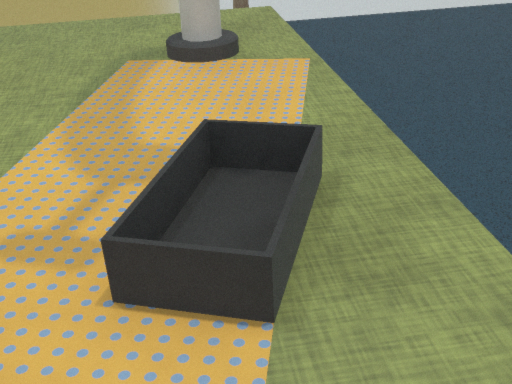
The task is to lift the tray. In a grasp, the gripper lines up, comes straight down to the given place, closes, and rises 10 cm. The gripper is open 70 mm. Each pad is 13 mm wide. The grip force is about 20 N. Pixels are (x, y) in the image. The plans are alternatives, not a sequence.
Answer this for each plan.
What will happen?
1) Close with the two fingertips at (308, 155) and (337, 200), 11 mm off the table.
It slips out as the fingers close.
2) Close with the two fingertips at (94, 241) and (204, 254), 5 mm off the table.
It's held firmly, and lifts cleanly.
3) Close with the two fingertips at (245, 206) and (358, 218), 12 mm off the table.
It's held firmly, and lifts cleanly.
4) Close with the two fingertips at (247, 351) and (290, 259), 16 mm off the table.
A finger hits the tray on the way in.
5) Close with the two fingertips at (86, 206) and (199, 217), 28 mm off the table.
It's held firmly, and lifts cleanly.
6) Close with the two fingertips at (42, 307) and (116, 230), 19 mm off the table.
The fingers miss it, and close on air.
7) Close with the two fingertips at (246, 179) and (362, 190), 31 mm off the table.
It's held firmly, and lifts cleanly.
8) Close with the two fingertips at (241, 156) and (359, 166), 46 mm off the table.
The fingers miss it, and close on air.
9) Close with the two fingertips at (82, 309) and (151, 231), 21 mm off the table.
A finger hits the tray on the way in.
